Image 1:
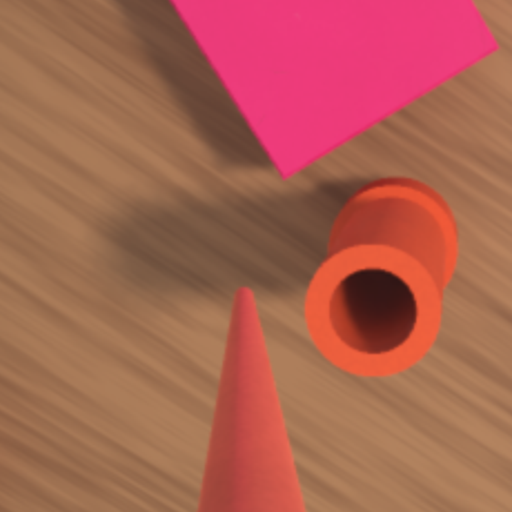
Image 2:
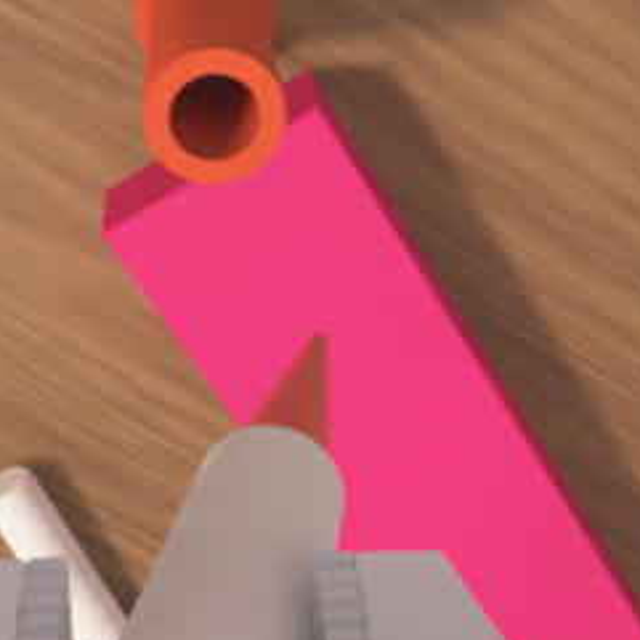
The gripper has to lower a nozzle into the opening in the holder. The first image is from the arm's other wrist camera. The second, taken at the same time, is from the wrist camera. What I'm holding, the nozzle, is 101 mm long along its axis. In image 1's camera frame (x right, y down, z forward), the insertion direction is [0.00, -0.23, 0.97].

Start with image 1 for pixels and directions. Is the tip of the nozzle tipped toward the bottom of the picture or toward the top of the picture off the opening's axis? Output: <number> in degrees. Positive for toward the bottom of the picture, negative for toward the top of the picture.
-14

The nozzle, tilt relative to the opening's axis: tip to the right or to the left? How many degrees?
left, 10°

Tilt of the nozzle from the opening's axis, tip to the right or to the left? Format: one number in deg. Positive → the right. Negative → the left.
-10

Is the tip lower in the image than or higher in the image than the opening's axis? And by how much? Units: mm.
higher, 11 mm

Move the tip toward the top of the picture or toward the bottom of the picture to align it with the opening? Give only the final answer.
down

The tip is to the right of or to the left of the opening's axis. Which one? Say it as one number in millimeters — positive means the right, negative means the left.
-10
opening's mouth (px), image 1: [373, 311]
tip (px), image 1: [243, 295]
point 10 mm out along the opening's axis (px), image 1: [367, 328]
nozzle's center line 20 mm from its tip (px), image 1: [247, 393]
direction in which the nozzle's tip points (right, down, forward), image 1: [-0.18, -0.45, 0.88]
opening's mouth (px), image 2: [214, 117]
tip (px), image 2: [319, 340]
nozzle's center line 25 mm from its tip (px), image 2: [297, 407]
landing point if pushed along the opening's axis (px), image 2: [290, 194]
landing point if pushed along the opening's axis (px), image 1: [297, 230]
